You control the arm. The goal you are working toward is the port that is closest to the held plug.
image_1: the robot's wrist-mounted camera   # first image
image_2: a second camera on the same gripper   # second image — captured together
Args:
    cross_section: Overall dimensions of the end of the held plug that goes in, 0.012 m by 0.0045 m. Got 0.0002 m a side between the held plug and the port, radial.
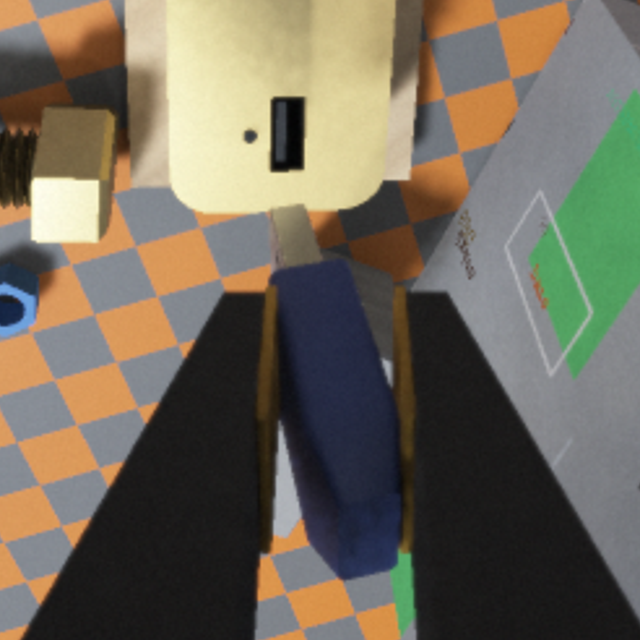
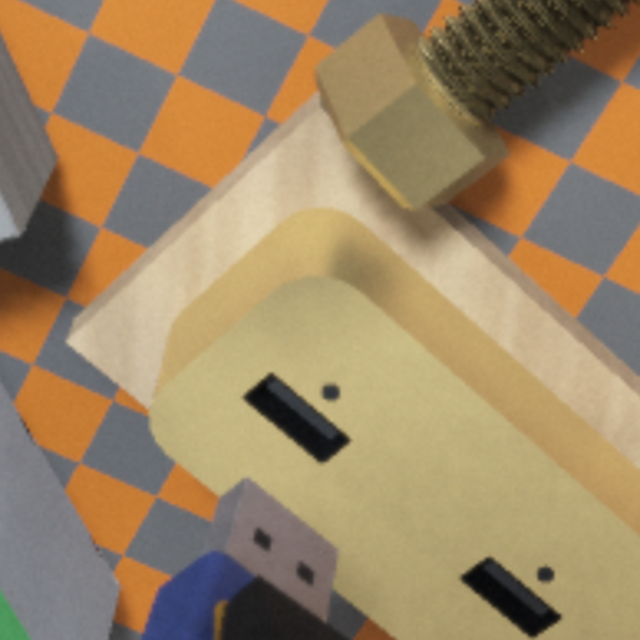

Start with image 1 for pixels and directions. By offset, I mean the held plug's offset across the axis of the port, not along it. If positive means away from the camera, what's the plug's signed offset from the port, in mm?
+1.9 mm
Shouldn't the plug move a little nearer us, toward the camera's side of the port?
Yes
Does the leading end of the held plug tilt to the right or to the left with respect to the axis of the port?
left
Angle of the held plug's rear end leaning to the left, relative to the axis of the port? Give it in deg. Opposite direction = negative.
-8
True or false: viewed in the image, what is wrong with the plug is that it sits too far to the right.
False
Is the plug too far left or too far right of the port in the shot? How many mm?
Left, 1.2 mm
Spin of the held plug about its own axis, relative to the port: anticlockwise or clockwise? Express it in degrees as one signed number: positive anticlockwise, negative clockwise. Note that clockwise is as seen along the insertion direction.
2
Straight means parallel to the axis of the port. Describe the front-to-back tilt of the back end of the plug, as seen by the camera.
Leaning away from the camera
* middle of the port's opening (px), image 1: [287, 134]
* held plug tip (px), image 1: [287, 243]
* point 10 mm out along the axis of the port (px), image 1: [291, 180]
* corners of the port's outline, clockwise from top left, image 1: [270, 96], [306, 96], [303, 171], [269, 172]
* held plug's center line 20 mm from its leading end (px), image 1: [323, 374]
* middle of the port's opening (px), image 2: [297, 419]
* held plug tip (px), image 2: [279, 523]
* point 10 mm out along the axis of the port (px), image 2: [292, 477]
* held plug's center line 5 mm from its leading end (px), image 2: [269, 562]
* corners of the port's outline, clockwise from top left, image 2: [240, 397], [271, 371], [353, 440], [322, 465]
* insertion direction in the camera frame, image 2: [0.08, -0.39, 0.92]
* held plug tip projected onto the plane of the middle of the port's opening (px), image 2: [290, 402]
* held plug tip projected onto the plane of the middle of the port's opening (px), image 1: [279, 147]
